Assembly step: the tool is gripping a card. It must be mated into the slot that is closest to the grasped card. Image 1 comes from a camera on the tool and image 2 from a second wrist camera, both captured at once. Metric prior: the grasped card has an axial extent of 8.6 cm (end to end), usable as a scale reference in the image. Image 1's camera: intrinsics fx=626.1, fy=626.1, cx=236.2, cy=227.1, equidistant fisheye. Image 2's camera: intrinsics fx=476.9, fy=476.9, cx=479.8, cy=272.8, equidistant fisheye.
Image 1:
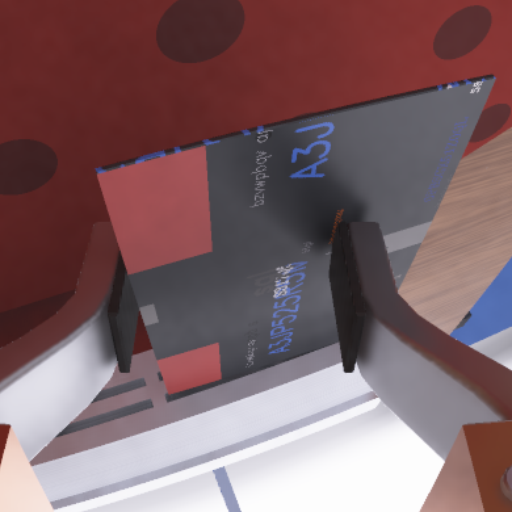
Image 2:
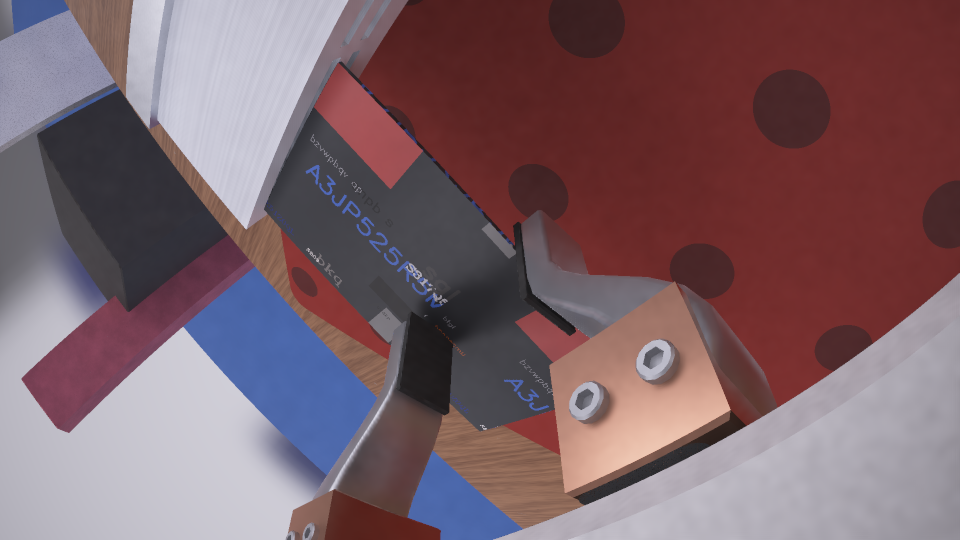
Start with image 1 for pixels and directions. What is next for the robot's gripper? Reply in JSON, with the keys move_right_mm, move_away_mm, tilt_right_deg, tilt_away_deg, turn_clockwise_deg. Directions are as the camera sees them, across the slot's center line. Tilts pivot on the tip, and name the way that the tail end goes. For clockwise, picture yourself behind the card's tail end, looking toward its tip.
{"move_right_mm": -0.2, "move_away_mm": 0.0, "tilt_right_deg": 0, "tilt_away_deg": 0, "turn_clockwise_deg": -2}

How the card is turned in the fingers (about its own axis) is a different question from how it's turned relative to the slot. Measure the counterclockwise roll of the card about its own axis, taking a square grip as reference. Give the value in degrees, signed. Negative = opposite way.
+18
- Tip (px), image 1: (276, 360)
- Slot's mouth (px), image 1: (275, 360)
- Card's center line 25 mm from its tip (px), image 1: (283, 318)
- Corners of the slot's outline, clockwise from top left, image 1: (164, 393), (375, 318), (379, 326), (167, 402)
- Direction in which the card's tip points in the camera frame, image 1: [0.00, 0.53, 0.85]
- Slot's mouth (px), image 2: (293, 145)
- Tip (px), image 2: (293, 146)
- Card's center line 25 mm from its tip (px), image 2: (365, 225)
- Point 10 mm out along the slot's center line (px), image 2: (321, 176)
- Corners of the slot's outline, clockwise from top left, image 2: (332, 60), (341, 57), (270, 204), (263, 208)
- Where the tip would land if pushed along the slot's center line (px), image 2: (293, 146)
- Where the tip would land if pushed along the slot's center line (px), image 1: (276, 360)
